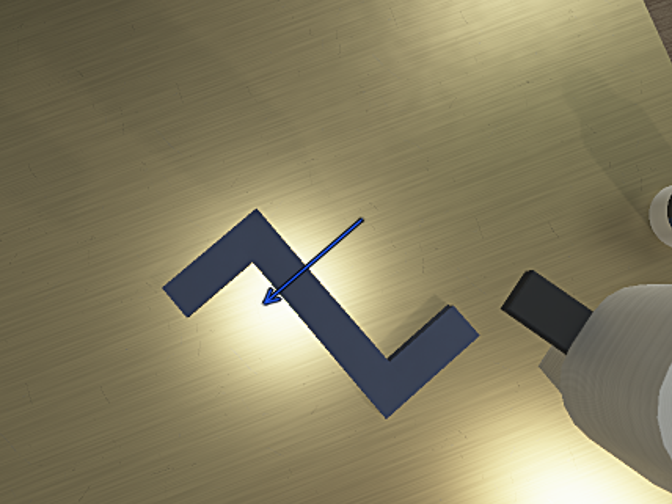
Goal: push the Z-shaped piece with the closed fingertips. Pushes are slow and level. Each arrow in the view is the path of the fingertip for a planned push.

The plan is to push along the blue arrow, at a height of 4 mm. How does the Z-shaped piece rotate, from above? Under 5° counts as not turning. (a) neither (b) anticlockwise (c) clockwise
b
